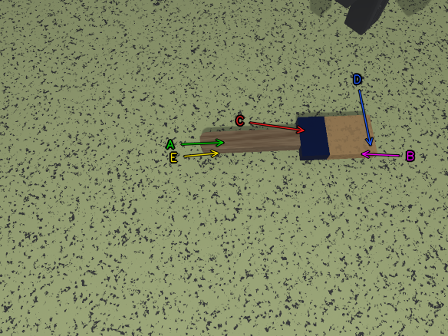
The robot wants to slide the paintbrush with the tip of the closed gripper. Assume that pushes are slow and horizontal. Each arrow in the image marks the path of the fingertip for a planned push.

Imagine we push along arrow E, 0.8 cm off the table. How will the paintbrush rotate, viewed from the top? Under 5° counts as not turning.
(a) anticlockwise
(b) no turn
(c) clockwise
b
